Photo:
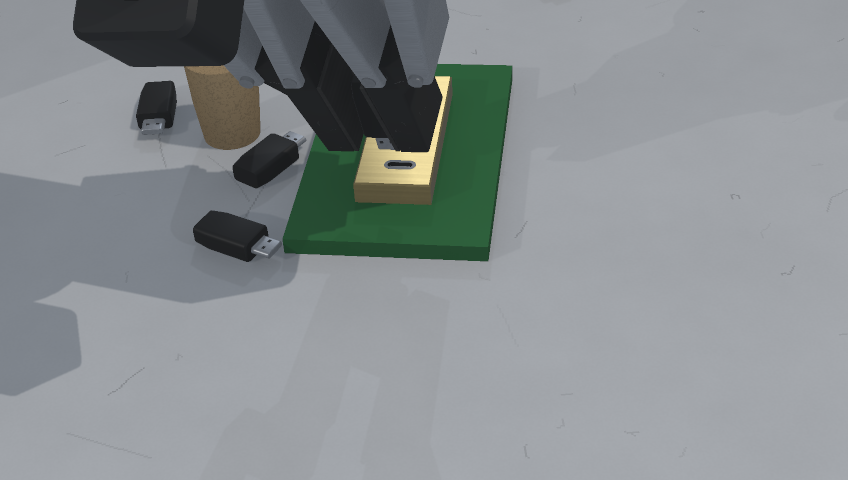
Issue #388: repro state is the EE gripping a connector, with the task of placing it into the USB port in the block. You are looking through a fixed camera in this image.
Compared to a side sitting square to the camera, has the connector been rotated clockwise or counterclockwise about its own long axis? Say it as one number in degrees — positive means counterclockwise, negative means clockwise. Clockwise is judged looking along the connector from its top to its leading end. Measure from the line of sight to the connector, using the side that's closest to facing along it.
-28
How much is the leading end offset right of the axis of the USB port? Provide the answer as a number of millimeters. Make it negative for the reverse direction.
-2.9
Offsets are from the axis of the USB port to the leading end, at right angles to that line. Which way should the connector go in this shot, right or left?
It should go right.
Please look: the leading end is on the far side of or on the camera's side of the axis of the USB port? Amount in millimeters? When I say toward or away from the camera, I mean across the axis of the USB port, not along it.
0.7 mm to the camera's side
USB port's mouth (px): (400, 164)
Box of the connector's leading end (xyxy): [378, 145, 401, 150]
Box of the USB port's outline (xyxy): [387, 162, 412, 167]
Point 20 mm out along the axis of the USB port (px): (396, 115)
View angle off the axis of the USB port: 54°
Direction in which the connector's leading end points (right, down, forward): [0.22, 0.75, 0.62]
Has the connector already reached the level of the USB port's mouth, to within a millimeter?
No
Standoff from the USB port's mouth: 7.8 mm
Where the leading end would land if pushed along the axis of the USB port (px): (391, 166)
